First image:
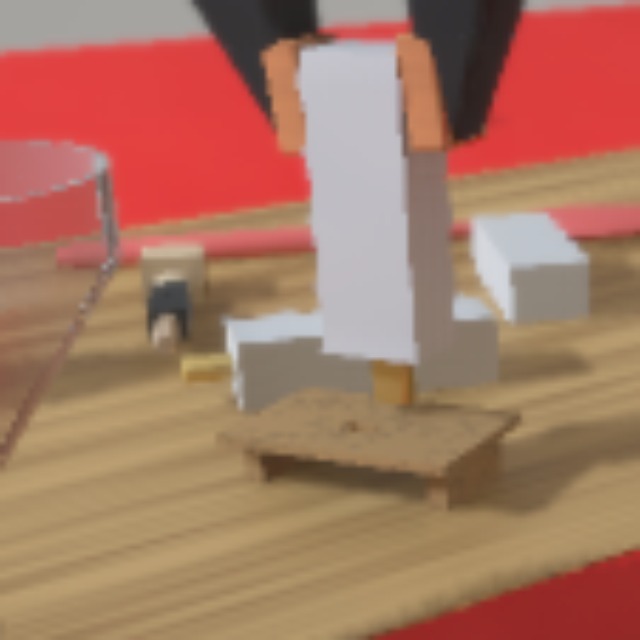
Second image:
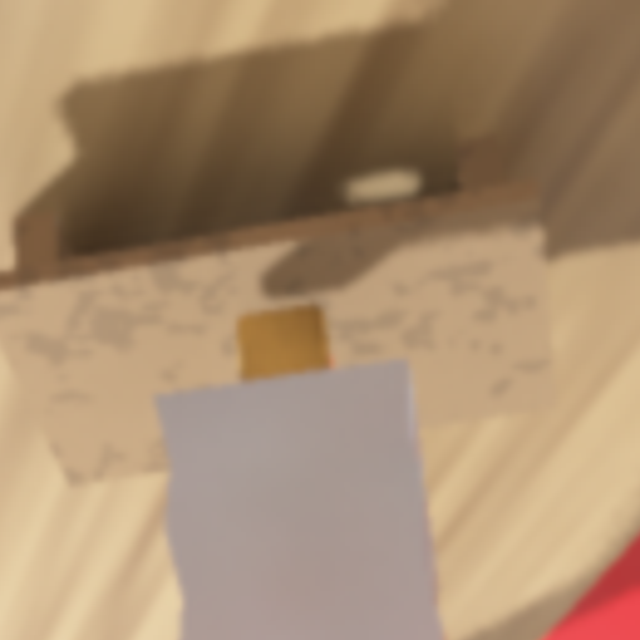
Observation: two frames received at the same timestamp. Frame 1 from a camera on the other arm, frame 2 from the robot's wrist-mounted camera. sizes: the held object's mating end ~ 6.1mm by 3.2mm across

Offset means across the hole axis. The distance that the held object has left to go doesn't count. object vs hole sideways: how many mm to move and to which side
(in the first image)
5.1 mm, left

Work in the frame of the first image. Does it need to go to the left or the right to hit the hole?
left

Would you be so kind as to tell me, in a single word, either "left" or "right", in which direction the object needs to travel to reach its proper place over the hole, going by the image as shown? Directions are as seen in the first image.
left

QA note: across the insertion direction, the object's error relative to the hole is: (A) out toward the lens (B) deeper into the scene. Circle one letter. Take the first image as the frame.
B

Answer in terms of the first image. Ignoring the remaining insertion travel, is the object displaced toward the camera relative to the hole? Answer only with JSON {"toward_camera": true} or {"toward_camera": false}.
{"toward_camera": false}
